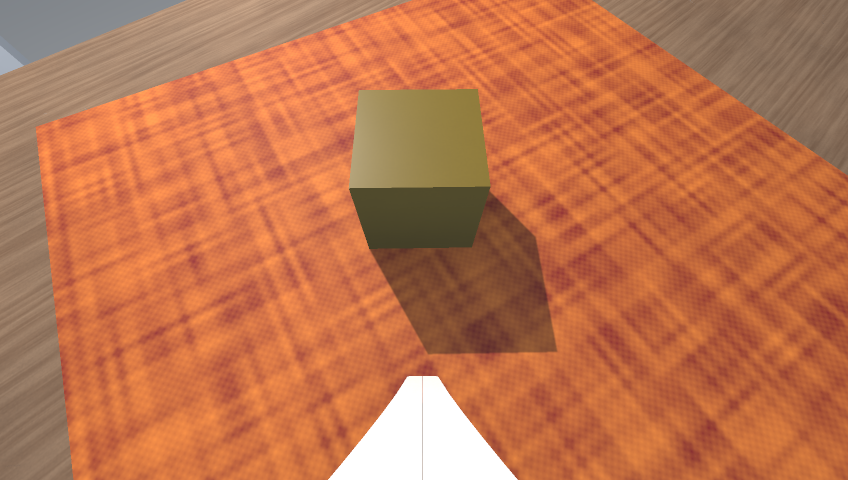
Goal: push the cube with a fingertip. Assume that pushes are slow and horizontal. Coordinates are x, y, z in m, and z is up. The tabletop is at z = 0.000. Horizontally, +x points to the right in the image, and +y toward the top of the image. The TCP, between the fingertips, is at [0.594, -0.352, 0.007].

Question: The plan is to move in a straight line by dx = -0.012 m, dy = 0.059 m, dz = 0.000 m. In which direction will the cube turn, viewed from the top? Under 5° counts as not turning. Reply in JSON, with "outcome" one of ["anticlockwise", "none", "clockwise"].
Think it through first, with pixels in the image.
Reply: The push goes from [422, 379] to [393, 220].
In the image, it goes mostly up.
The center of mass is at [419, 174]. Projected to the push's height, it's at [419, 195].
The push's line passes left of the center of mass.
Pushing up, left of the center of mass, turns it clockwise.
Answer: {"outcome": "clockwise"}

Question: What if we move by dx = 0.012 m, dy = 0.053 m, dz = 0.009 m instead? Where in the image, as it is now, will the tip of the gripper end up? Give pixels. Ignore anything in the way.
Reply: [455, 223]

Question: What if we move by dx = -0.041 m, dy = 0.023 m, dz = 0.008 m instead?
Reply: [298, 301]
